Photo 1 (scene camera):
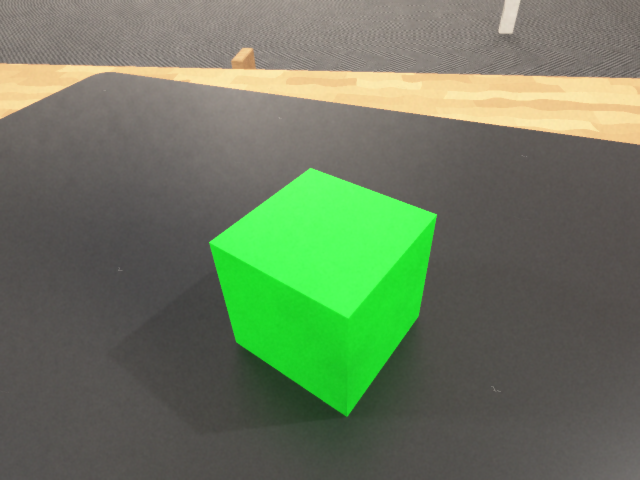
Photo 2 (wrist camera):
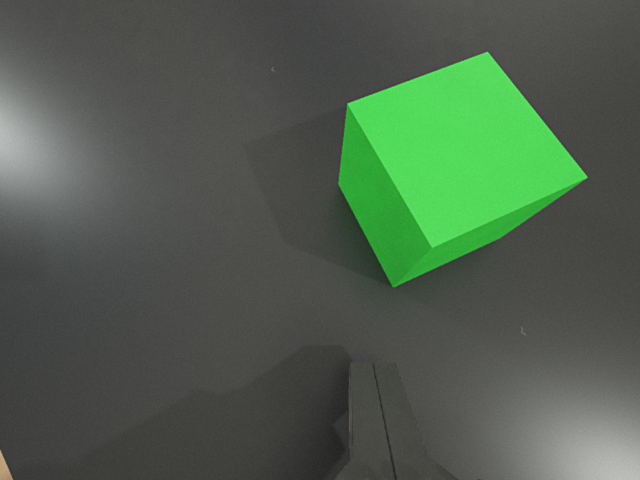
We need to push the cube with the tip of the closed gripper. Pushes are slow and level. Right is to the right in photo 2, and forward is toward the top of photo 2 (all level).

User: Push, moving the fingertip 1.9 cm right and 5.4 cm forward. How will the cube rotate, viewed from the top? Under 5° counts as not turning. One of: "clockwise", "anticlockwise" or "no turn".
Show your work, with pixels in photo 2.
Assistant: The push goes from [371, 381] to [408, 247].
In photo 2, it goes mostly up.
The center of mass is at [435, 181]. Projected to the push's height, it's at [425, 196].
The push's line passes through the center of mass.
Pushing up, through the center of mass, slides it with almost no turn.
Answer: no turn
